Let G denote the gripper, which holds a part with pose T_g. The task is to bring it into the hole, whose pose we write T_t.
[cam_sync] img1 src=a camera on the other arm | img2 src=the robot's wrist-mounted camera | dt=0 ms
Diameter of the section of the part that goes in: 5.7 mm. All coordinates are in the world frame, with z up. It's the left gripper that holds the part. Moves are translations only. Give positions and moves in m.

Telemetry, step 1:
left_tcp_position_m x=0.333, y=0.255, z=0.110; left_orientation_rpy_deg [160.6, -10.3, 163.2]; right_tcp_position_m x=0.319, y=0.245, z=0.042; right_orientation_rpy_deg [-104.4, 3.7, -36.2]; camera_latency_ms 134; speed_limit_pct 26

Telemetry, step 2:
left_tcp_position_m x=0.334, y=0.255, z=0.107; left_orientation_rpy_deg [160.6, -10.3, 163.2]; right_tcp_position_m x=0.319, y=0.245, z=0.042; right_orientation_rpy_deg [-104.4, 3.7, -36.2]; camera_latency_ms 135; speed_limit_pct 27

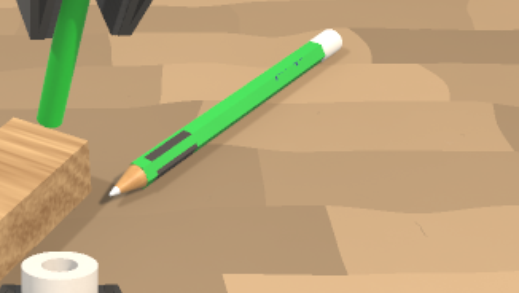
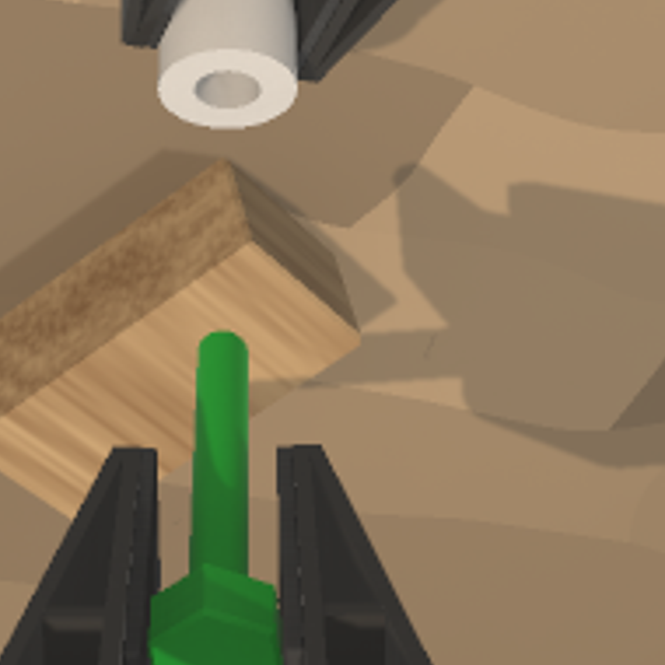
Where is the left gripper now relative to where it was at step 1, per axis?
x=0.001, y=0.000, z=-0.003
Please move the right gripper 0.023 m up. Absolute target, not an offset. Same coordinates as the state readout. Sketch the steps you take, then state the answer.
Now at x=0.319, y=0.245, z=0.042
Move by x=0.000, y=0.000, z=0.023
x: 0.319 + 0.000 = 0.319
y: 0.245 + 0.000 = 0.245
z: 0.042 + 0.023 = 0.065
So: x=0.319, y=0.245, z=0.065
